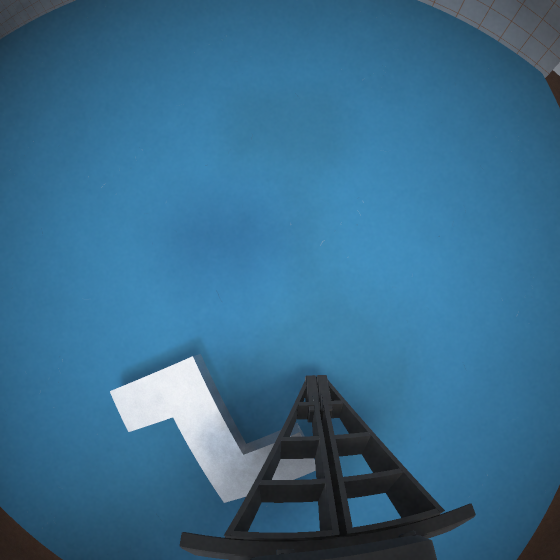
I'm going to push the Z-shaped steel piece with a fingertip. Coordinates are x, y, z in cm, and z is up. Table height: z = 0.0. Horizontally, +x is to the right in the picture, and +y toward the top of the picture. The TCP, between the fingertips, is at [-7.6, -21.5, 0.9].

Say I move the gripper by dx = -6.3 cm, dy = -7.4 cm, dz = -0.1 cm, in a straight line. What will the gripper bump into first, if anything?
The Z-shaped steel piece

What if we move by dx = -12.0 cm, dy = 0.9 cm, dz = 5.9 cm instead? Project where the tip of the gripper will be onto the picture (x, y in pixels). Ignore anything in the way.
[25, 357]

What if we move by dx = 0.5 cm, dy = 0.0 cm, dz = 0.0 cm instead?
[325, 380]
